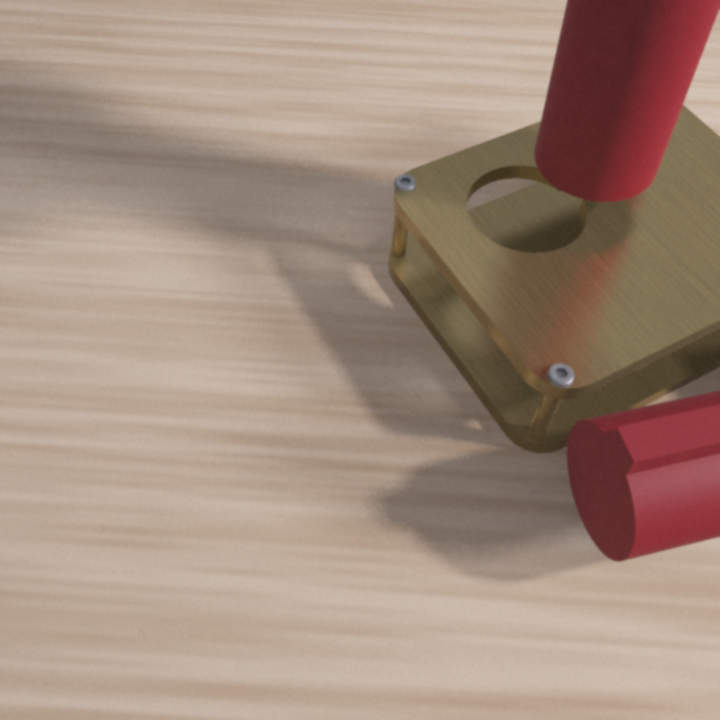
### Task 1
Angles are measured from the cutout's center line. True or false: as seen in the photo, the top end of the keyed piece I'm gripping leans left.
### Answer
True
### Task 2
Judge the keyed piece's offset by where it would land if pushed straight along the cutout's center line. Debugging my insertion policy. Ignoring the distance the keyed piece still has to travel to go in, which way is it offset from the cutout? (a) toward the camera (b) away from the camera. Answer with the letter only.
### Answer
b
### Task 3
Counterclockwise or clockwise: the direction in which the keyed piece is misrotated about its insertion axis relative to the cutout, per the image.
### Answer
counterclockwise
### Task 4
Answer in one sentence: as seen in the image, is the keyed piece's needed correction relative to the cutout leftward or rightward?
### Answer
Its needed correction is leftward.
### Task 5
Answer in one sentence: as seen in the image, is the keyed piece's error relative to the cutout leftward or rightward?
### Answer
Its error is rightward.
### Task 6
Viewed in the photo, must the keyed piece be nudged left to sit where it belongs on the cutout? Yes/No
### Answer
Yes
